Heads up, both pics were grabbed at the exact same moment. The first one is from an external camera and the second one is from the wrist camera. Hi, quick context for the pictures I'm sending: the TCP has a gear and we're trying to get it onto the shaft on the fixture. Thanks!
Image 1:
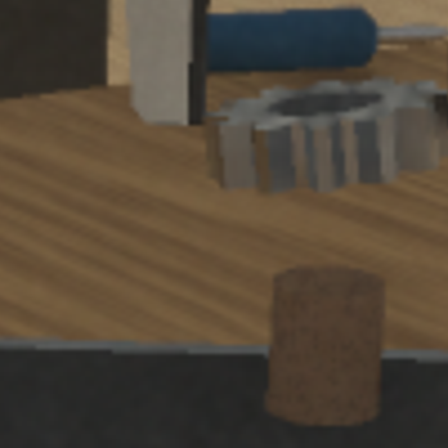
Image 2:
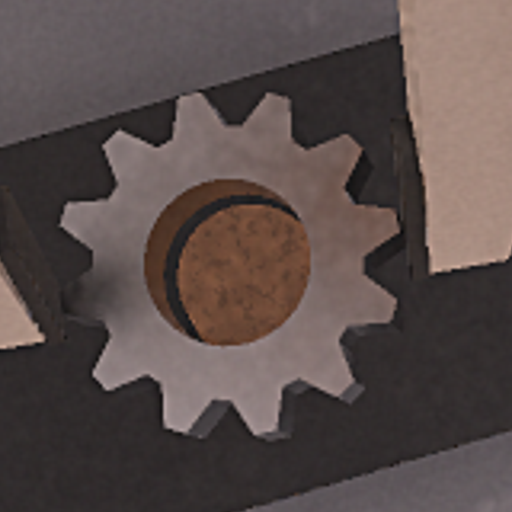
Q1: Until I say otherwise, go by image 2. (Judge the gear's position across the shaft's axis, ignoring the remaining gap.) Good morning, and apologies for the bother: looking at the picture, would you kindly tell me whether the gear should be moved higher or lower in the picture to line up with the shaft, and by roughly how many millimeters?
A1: Higher, by 1 mm

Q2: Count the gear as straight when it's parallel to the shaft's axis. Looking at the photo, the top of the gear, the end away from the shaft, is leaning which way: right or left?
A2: left
